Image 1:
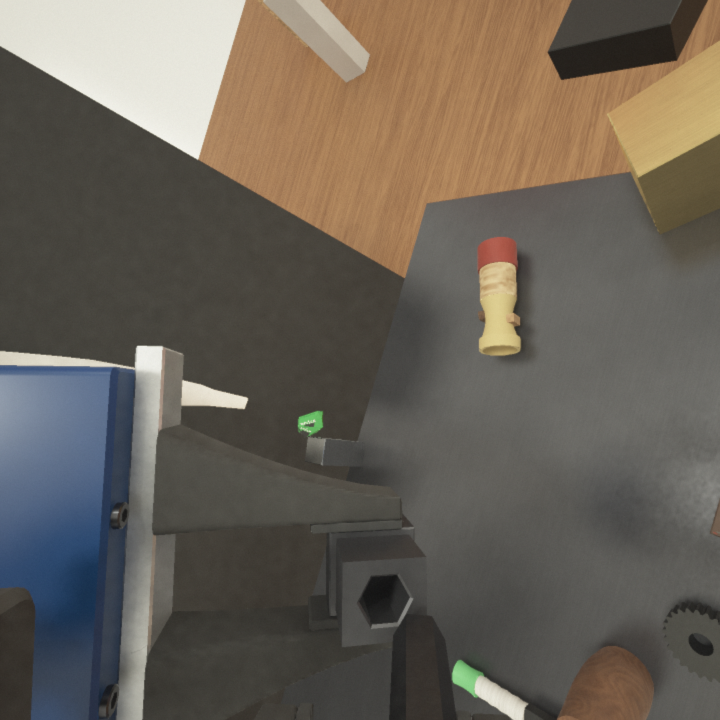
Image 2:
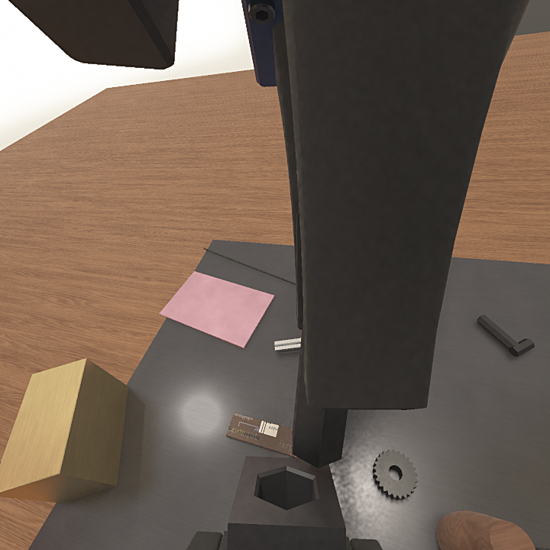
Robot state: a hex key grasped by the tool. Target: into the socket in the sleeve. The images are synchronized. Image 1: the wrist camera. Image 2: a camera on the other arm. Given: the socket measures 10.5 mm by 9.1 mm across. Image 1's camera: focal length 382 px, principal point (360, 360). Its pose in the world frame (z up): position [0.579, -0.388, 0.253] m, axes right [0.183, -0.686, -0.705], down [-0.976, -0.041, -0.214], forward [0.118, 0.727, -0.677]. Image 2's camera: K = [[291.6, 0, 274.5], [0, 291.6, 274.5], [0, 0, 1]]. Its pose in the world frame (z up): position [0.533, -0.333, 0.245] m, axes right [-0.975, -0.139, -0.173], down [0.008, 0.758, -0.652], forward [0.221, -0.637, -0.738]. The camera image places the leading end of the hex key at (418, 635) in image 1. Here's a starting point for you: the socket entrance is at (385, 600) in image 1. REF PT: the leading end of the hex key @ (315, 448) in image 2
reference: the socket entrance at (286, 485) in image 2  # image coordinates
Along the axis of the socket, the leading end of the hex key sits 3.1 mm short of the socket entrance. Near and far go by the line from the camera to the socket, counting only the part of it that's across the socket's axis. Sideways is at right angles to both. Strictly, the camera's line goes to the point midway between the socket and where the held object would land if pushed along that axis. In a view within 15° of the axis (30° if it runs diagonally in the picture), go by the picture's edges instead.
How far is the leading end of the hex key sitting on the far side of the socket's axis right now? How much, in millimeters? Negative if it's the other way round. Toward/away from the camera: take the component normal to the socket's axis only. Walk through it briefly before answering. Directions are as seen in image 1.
Image 1: tip at (418, 635), socket at (385, 600)
Image 2: tip at (315, 448), socket at (286, 485)
Let g be the gap along the axis, d the offset away from image 1's camera, and s the offset to the right in image 1
s ≈ 3.1 mm
In image 1 it looks 7.7 mm out along the axis: 0.49 g + 0.87 d - 0.03 s = 7.7
In image 2 it looks 5.6 mm out along the axis: 0.86 g + 0.22 d + 0.45 s = 5.6
Solving: g = 3.0 mm, d = 7.2 mm
=> 7.2
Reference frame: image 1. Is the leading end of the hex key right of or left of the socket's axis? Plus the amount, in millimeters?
right, 3.1 mm
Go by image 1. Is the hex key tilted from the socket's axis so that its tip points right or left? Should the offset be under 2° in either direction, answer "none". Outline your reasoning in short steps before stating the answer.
Tip at (418, 635)
10 mm back along its center line: (420, 677)
If it were straight, that would be at (437, 672)
The difference has a component of 17.0 px left
At about 6.16 px/mm, that's 17.0 / 6.16 = 2.8 mm
Its back end leans asin(2.8 / 10) = 16° that way, so its tip points right
=> right
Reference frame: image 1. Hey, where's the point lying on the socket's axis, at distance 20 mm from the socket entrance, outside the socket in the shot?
(415, 672)
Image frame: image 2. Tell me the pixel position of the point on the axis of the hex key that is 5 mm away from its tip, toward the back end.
(317, 424)
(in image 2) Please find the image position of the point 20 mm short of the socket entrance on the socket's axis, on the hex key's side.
(287, 359)
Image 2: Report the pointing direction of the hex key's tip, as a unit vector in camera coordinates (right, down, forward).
[-0.07, 0.98, 0.18]
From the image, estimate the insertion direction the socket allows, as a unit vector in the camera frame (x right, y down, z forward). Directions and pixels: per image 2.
[-0.01, 1.00, -0.10]
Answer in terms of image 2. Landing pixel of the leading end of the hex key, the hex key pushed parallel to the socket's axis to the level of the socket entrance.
(315, 466)
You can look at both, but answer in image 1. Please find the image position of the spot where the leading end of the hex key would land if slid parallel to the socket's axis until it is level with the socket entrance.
(414, 626)
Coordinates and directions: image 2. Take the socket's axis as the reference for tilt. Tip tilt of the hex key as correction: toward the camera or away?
As correction, the tip should be tilted 16° toward the camera.
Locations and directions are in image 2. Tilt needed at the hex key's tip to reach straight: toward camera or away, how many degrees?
Toward, 16°
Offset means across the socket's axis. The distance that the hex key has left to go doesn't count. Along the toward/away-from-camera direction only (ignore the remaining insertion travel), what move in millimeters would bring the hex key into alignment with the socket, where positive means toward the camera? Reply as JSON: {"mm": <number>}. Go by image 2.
{"mm": 6.2}
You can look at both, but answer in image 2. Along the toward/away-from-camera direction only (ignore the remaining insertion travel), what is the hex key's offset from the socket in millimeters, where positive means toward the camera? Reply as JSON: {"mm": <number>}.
{"mm": -6.2}
